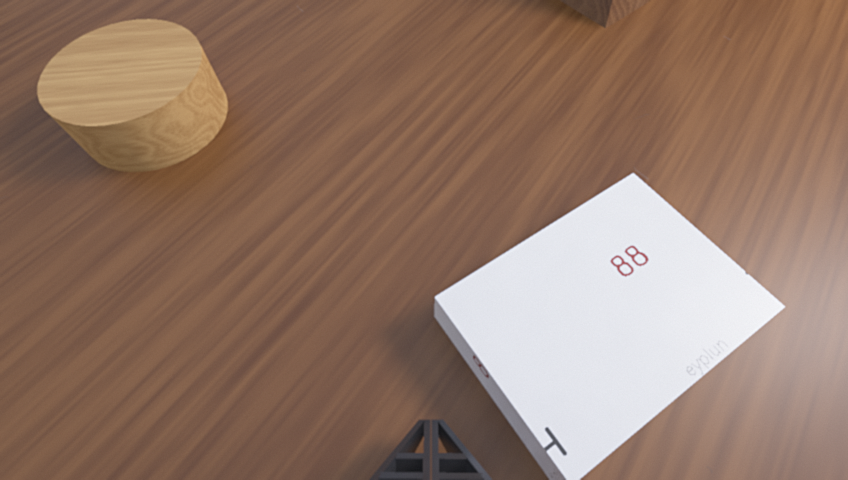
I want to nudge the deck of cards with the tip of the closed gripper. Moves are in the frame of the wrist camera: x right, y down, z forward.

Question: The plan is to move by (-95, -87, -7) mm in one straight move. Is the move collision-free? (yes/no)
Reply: yes

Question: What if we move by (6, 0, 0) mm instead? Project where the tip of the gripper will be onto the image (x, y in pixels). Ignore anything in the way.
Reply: (454, 426)
